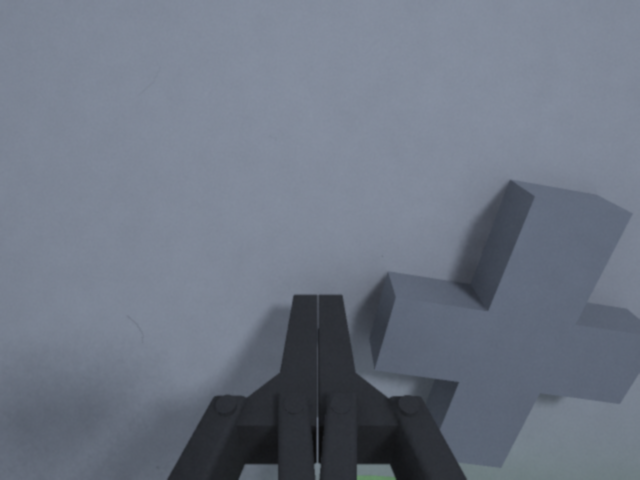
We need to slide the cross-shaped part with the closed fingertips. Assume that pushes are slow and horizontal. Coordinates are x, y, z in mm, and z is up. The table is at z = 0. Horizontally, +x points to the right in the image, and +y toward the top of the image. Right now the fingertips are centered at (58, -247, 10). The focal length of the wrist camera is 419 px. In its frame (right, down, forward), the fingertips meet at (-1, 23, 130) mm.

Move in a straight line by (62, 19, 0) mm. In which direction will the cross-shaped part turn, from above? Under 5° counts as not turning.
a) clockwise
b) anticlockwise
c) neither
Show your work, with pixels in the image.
The push goes from (317, 314) to (529, 259).
In the image, it goes mostly right.
The center of mass is at (505, 338). Projected to the push's height, it's at (508, 343).
The push's line passes above the center of mass.
Pushing right, above the center of mass, turns it clockwise.
Answer: a
